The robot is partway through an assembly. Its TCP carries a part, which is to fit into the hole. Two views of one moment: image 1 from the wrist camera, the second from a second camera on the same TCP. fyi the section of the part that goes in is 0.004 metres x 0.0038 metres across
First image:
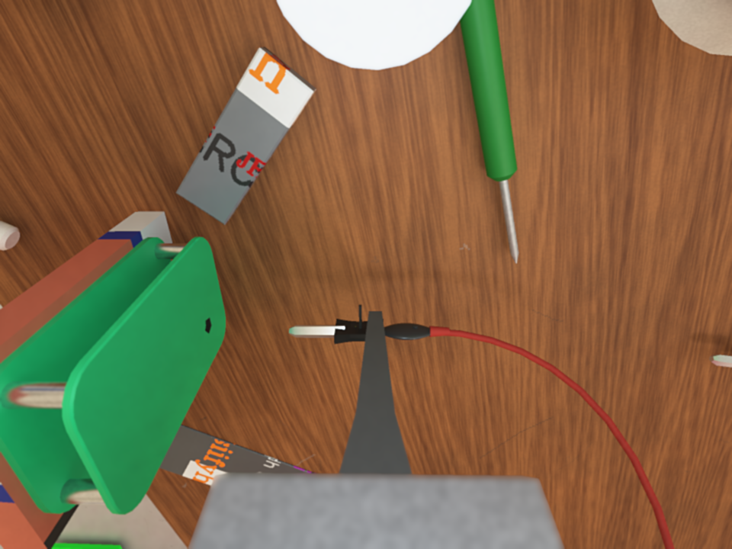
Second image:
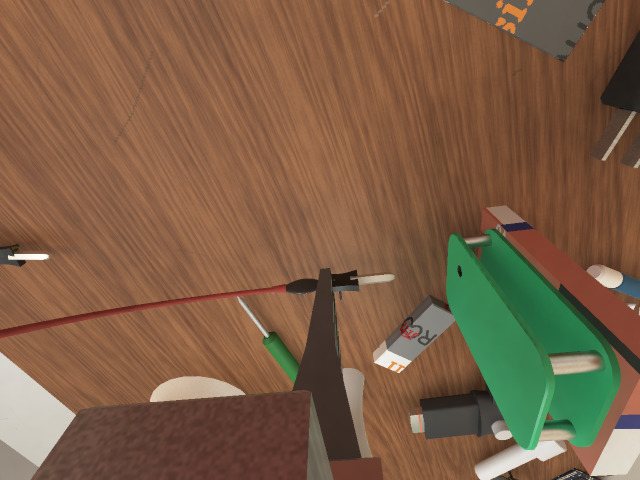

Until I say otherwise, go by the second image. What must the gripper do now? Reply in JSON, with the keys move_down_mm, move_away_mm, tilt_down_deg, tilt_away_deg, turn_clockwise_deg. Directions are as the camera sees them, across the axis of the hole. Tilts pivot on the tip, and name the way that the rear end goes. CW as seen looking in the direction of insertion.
{"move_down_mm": 0.8, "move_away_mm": 1.5, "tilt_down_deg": 0, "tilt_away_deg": 0, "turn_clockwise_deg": -5}
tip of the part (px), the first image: (289, 330)
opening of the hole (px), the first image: (208, 325)
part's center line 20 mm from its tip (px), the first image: (353, 331)
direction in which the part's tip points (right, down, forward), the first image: [-1.00, 0.00, 0.02]
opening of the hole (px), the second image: (459, 271)
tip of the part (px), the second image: (394, 276)
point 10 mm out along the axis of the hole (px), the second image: (434, 273)
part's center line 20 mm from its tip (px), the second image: (344, 281)
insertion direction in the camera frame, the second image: [0.99, -0.12, -0.09]
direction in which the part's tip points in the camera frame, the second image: [0.99, -0.12, -0.09]
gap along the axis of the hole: 25.9 mm
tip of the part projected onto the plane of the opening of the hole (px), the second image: (460, 269)
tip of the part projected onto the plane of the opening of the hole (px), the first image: (208, 330)
